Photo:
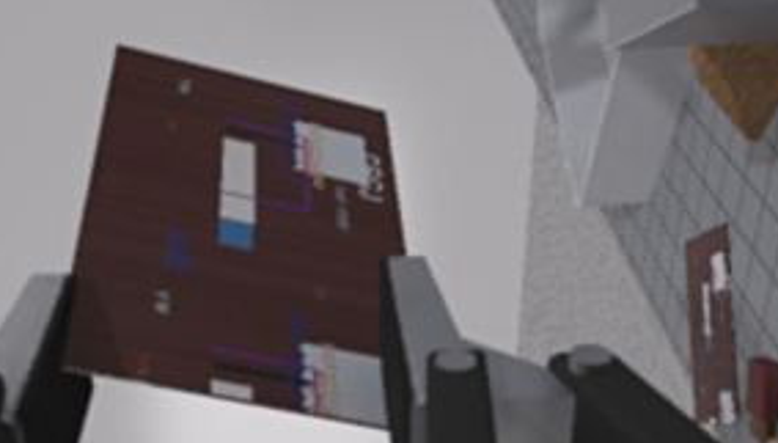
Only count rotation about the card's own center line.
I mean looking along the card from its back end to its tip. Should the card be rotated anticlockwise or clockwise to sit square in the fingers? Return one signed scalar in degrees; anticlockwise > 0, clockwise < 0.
+19

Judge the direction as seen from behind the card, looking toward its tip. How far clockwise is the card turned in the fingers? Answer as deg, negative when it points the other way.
+19

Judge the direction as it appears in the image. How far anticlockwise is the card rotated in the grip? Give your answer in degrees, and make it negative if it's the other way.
-19

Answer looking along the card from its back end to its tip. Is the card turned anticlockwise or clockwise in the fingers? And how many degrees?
Clockwise, 19 deg
